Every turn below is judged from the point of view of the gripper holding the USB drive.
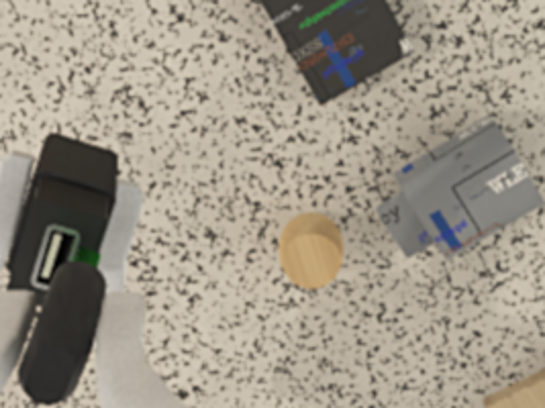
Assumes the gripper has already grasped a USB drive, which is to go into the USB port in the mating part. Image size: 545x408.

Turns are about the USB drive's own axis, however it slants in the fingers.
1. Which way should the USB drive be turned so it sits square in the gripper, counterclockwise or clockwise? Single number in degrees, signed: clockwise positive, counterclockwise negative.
-21
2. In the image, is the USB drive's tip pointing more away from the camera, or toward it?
away
